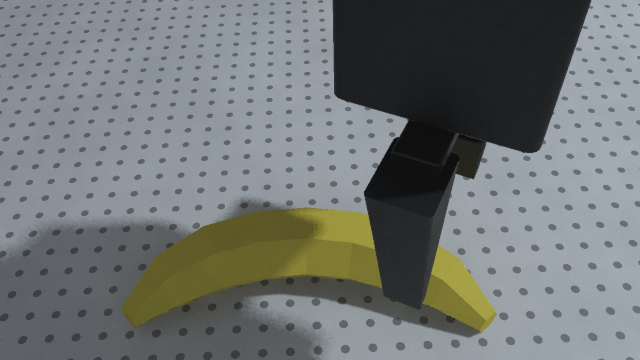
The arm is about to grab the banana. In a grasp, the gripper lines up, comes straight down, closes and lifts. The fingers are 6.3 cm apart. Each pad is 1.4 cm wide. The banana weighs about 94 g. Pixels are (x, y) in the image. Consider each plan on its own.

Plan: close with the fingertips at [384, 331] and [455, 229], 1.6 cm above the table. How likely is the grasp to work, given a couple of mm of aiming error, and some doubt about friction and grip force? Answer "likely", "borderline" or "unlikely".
borderline

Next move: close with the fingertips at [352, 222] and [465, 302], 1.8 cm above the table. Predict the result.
A finger hits the banana on the way in.

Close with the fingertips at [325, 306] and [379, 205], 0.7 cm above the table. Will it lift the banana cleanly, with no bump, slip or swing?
Yes

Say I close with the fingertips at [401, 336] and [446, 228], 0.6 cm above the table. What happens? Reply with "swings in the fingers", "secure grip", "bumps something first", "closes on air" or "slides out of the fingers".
secure grip

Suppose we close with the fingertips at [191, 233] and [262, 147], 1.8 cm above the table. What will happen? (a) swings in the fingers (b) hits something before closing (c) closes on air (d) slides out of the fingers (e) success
b
